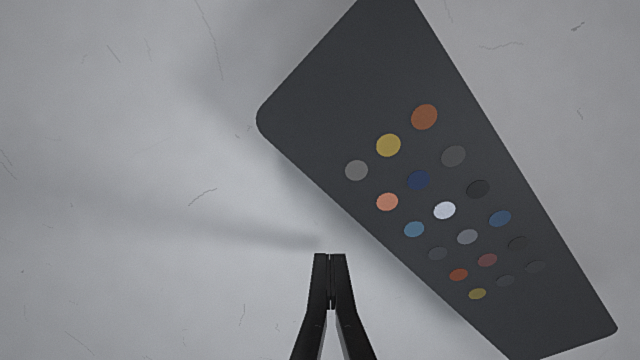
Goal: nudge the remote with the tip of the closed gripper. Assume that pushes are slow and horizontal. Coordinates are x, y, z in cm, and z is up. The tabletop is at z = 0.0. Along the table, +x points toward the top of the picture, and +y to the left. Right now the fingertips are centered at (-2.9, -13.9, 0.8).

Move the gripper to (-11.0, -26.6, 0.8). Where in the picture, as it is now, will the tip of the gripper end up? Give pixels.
(533, 356)

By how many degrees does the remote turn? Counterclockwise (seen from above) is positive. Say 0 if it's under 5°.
0

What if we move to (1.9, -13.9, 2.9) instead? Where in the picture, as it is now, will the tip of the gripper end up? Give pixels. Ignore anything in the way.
(334, 197)

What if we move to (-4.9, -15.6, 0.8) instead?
(363, 289)
